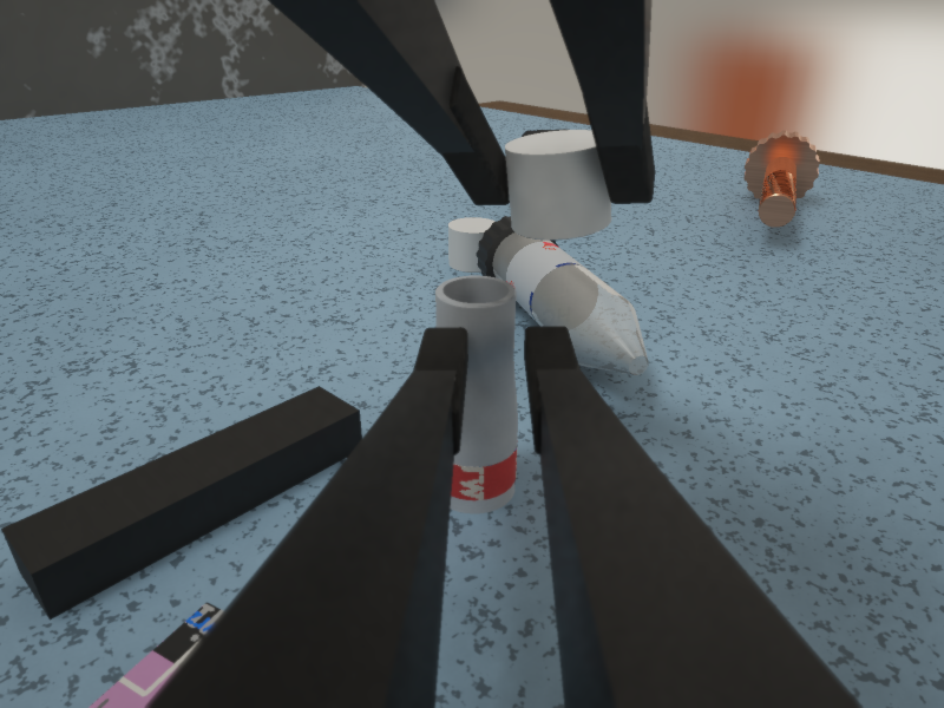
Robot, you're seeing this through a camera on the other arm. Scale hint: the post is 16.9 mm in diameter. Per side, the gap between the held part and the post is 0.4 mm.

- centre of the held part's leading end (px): (561, 223)
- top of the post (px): (475, 290)
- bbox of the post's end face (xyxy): [435, 275, 516, 306]
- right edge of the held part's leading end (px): (611, 219)
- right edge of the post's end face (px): (516, 291)
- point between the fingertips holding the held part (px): (561, 188)
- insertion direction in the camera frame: [-0.01, 0.88, 0.47]
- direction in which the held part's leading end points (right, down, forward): [0.11, 0.87, 0.48]

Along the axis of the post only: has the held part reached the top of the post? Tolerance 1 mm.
no
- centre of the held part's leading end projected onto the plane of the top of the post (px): (558, 265)

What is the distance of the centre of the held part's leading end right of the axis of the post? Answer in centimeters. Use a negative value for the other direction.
1.76

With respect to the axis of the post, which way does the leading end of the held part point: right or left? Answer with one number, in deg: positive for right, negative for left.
6.7

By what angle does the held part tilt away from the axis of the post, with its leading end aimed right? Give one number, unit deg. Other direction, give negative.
6.7

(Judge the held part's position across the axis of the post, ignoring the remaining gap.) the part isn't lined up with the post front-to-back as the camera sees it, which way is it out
back, away from the camera

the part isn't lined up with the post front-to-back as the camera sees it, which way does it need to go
forward, toward the camera
